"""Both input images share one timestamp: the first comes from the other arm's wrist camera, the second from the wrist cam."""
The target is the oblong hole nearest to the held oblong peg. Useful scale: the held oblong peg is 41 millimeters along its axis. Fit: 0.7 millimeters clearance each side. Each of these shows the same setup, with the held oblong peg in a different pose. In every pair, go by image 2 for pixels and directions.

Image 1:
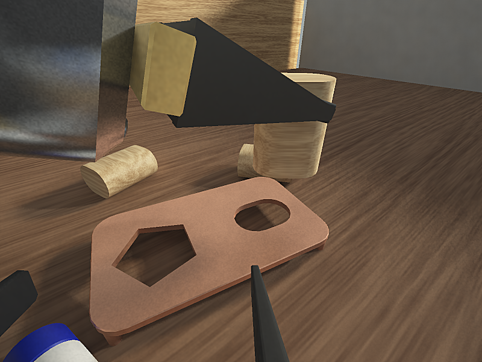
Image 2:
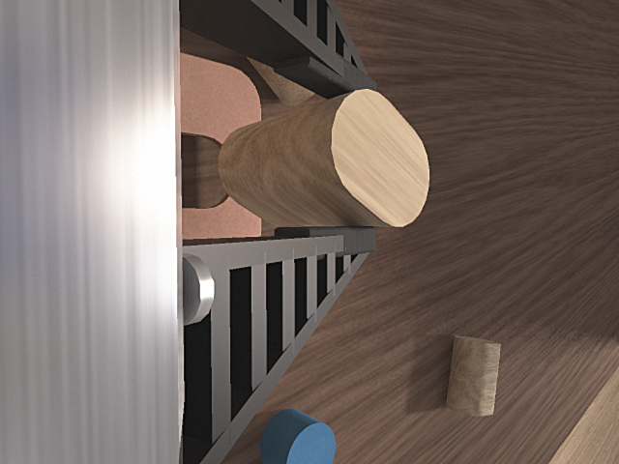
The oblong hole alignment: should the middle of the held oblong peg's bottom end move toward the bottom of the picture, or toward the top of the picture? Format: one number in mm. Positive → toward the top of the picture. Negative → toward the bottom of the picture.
5.6
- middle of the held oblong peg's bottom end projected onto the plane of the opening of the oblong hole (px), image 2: [214, 184]
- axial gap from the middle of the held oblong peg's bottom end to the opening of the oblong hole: 29.7 mm

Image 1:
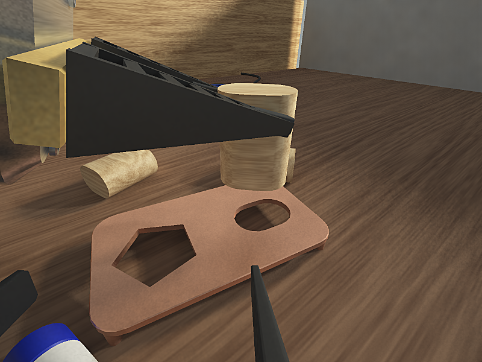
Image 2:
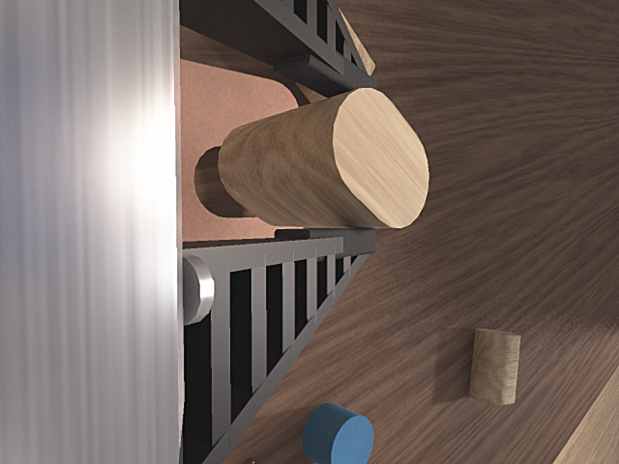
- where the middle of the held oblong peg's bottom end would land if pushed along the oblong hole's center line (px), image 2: [219, 183]
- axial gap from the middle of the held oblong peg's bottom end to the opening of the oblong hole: 26.0 mm

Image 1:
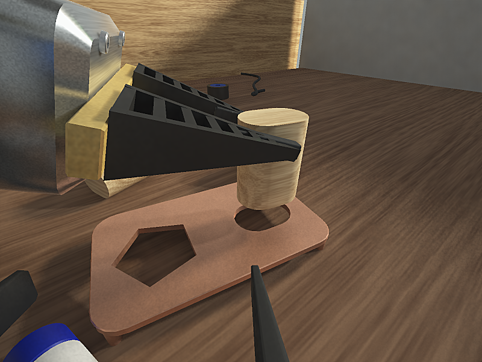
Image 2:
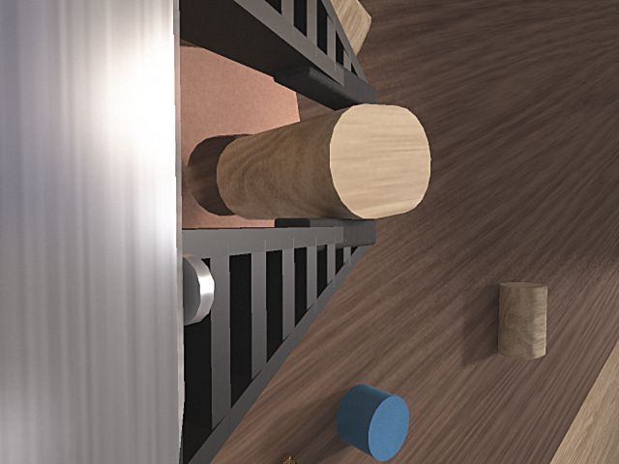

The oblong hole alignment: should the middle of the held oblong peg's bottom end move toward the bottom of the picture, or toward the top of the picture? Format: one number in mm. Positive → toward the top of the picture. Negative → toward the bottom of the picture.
2.1
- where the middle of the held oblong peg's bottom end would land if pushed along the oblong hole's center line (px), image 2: [239, 181]
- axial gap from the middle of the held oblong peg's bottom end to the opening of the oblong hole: 14.6 mm

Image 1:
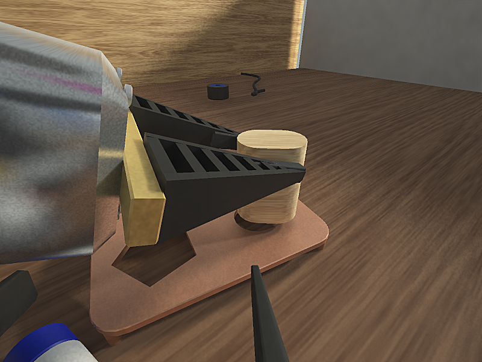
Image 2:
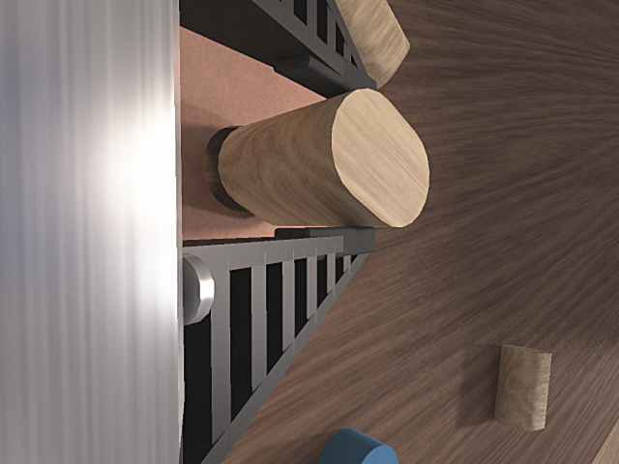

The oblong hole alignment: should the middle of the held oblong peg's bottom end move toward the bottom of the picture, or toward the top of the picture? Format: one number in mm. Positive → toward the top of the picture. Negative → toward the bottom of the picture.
2.4
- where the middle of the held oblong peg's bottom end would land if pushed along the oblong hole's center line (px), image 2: [258, 178]
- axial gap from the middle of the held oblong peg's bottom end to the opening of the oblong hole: 4.5 mm

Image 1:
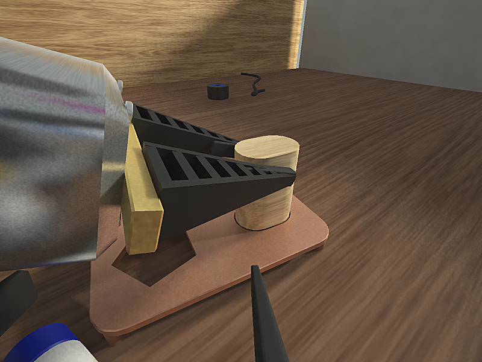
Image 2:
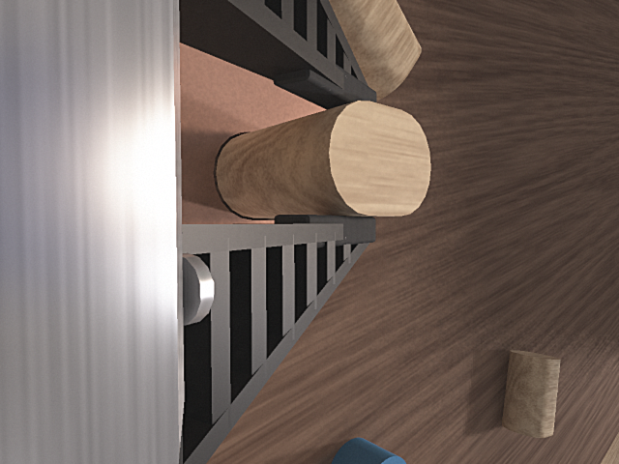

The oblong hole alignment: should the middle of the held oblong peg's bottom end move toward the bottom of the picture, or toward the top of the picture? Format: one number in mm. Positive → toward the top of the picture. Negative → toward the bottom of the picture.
0.0
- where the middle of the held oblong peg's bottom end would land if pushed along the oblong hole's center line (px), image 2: [267, 177]
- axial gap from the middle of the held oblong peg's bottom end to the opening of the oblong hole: 0.2 mm

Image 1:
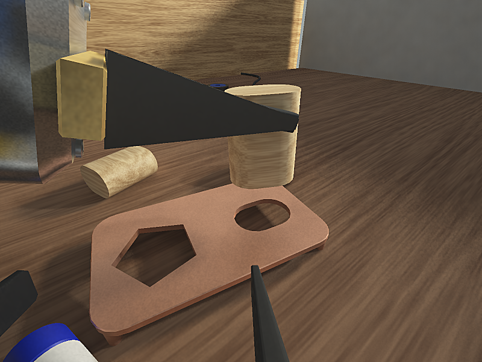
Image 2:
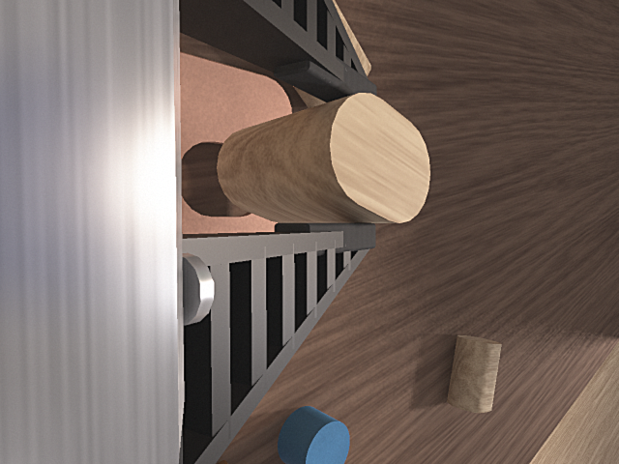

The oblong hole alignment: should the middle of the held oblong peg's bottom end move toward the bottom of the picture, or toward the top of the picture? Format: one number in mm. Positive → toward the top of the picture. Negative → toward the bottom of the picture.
-0.2
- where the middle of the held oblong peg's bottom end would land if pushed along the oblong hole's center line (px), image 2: [220, 179]
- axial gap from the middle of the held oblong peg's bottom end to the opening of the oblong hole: 25.0 mm
